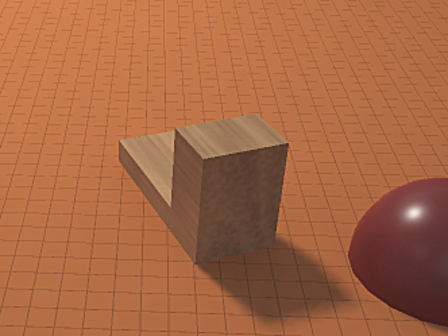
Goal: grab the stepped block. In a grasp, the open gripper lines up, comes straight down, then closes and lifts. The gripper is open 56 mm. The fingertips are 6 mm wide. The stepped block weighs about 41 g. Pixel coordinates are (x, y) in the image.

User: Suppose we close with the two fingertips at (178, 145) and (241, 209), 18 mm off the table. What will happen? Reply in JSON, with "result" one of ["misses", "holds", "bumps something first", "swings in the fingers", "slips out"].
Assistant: {"result": "bumps something first"}
